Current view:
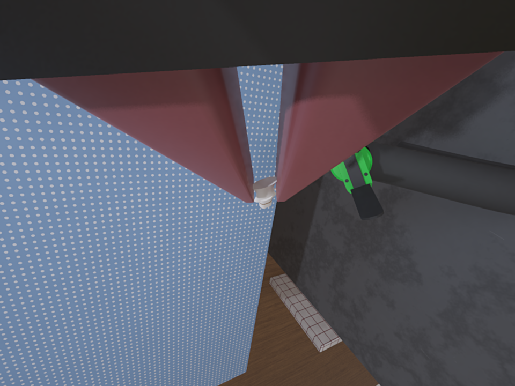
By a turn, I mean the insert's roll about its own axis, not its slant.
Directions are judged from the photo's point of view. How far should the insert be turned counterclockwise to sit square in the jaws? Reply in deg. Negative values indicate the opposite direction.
-18
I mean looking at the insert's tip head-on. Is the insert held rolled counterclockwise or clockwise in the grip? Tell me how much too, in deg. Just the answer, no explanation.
Clockwise, 18 degrees
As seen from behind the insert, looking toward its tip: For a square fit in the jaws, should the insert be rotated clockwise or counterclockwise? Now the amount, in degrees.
Clockwise, 18 degrees
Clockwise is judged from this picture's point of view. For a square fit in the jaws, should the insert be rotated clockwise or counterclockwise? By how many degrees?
Clockwise, 18 degrees
